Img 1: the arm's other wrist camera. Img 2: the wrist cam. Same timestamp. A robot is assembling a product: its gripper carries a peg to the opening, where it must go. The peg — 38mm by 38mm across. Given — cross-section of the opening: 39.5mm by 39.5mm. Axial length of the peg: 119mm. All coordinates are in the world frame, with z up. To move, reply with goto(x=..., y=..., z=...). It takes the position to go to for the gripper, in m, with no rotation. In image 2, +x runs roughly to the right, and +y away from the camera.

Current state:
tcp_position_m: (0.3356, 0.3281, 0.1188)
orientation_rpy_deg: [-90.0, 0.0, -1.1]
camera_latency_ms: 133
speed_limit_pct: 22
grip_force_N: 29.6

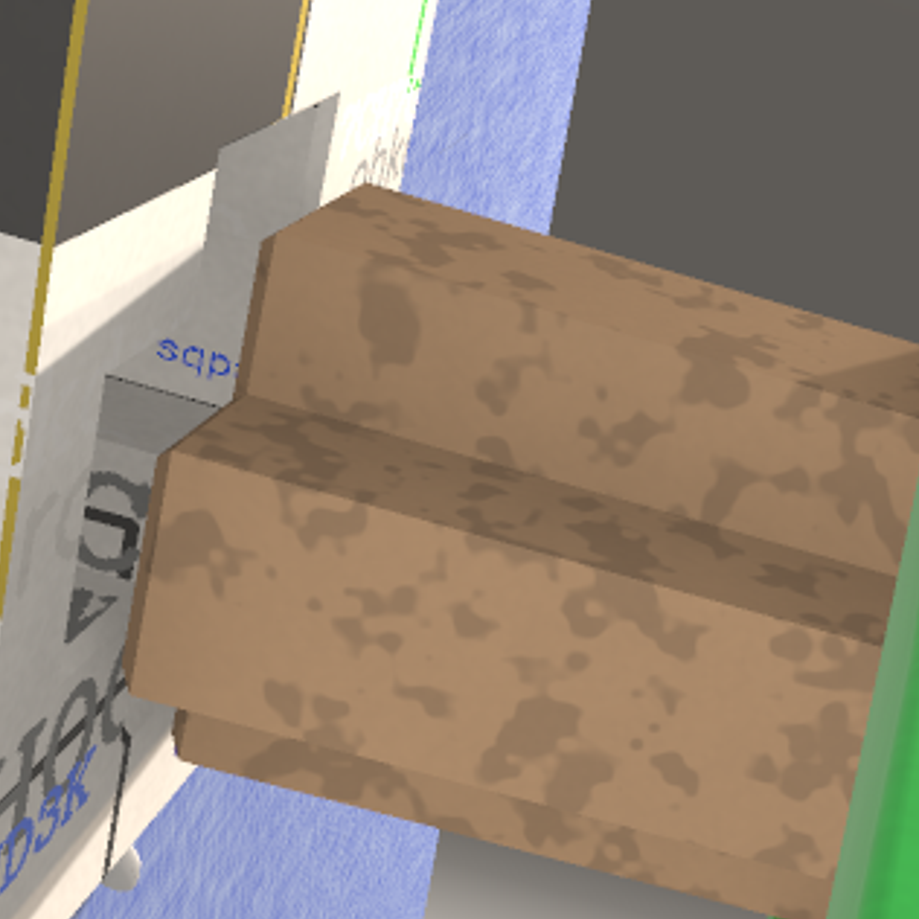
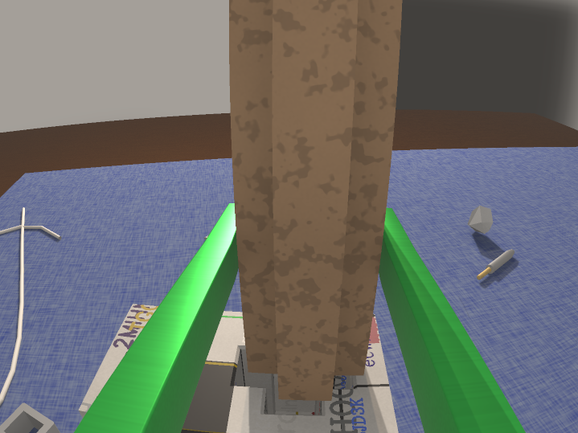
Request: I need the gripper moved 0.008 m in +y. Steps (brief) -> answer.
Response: Now at (0.3356, 0.3281, 0.1188)
Move by (0.0000, 0.0080, 0.0000)
x: 0.3356 + 0.0000 = 0.3356
y: 0.3281 + 0.0080 = 0.3361
z: 0.1188 + 0.0000 = 0.1188
Final answer: goto(x=0.3356, y=0.3361, z=0.1188)
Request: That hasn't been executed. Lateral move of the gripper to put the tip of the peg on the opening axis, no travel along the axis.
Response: goto(x=0.3315, y=0.3257, z=0.1188)
